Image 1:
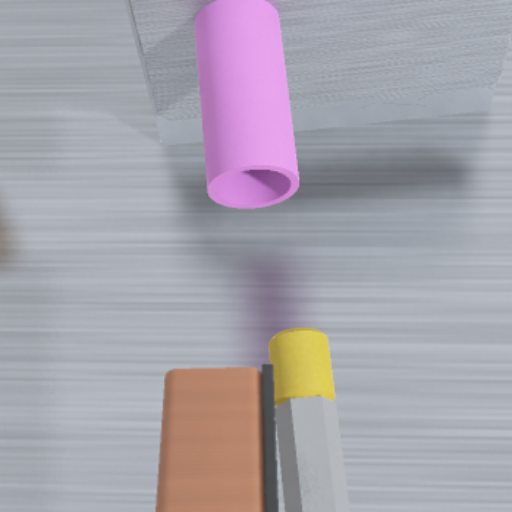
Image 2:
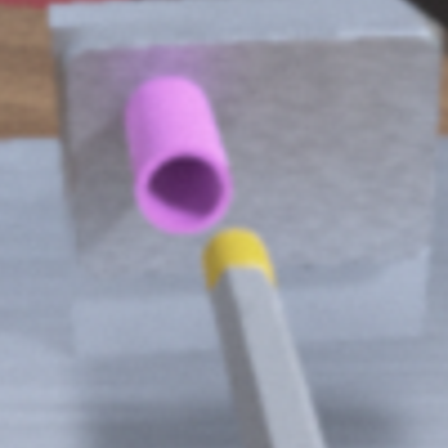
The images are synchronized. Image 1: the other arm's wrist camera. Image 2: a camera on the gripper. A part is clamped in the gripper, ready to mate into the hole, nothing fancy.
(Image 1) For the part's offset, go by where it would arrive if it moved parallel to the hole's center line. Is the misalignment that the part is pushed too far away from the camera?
No

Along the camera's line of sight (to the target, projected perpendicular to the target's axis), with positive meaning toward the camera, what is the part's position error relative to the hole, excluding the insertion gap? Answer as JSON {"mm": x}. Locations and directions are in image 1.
{"mm": 2}

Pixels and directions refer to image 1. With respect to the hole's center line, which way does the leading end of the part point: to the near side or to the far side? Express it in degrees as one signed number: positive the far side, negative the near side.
0
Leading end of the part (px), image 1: x=297, y=336
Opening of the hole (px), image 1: x=253, y=187
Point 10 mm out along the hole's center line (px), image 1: x=258, y=235
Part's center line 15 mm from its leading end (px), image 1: x=307, y=420
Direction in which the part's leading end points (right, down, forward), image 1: [-0.08, -0.86, 0.50]
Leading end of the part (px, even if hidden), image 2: x=232, y=255
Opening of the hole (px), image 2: x=184, y=190
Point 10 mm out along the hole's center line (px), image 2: x=189, y=213
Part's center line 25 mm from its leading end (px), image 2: x=254, y=333
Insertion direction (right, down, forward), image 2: [0.00, -0.56, 0.83]
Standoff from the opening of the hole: 31 mm
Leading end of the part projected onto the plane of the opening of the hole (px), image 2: x=211, y=179
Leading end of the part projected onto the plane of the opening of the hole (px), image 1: x=279, y=180

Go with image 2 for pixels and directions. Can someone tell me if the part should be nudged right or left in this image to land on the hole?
It should be nudged left.

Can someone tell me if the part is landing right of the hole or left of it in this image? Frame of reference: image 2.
It's landing right of it.
